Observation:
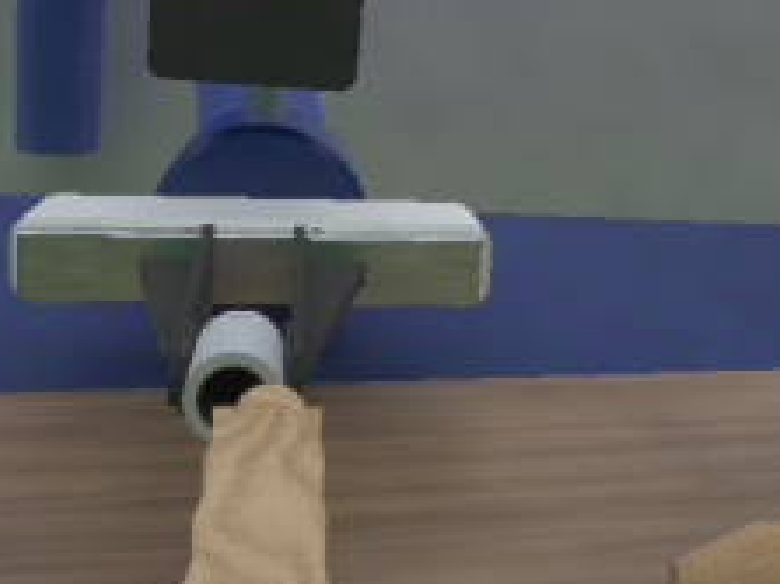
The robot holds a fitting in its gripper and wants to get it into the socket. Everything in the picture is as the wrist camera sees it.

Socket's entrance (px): (232, 400)
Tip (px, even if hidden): (270, 416)
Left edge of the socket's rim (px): (196, 396)
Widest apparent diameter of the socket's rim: 73 px
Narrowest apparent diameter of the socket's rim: 69 px
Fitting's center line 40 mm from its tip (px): (262, 539)
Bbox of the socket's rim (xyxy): [196, 365, 268, 434]
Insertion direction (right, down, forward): [-0.09, -0.12, 0.99]
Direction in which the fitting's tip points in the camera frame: [-0.09, -0.18, 0.98]
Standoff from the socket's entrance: 0.69 cm
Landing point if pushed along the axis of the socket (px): (271, 401)

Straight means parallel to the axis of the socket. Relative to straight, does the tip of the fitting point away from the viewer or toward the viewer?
toward
